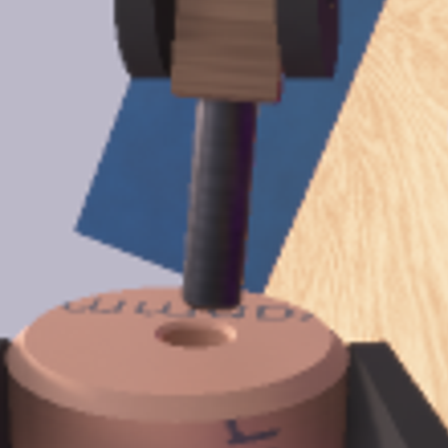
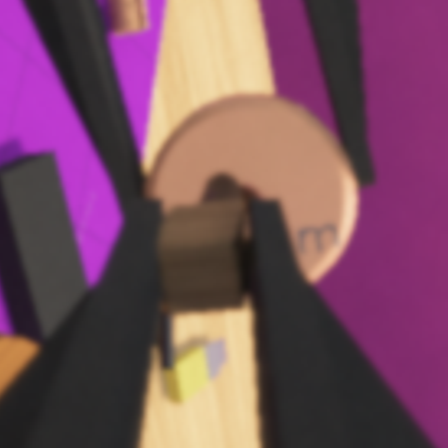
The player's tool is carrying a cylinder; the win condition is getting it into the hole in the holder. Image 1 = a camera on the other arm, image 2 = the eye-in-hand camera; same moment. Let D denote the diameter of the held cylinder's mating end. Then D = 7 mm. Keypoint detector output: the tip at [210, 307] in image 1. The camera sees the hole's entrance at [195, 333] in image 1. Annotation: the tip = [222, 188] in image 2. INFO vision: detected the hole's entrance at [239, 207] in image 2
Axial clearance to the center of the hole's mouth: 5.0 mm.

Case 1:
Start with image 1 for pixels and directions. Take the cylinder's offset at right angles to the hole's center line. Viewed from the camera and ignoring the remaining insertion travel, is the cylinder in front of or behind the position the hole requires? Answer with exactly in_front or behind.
in_front

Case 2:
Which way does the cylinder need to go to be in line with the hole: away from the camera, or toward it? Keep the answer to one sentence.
It needs to go away from the camera.

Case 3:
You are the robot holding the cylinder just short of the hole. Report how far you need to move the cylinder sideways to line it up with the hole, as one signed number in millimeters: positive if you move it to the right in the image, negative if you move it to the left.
-1.8 mm

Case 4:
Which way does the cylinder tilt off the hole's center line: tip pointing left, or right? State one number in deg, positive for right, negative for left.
-4

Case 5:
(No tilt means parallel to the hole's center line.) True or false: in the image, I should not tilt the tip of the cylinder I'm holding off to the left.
True

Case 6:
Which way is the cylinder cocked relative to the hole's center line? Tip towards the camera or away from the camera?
towards
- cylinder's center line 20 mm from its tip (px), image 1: [225, 132]
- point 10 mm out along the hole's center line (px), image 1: [195, 253]
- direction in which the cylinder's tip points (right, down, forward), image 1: [-0.08, 0.99, 0.07]
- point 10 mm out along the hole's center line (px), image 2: [238, 217]
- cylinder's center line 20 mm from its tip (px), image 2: [213, 226]
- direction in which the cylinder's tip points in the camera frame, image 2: [0.11, -0.18, 0.98]
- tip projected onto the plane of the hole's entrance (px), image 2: [223, 184]
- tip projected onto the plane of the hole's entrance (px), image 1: [210, 348]
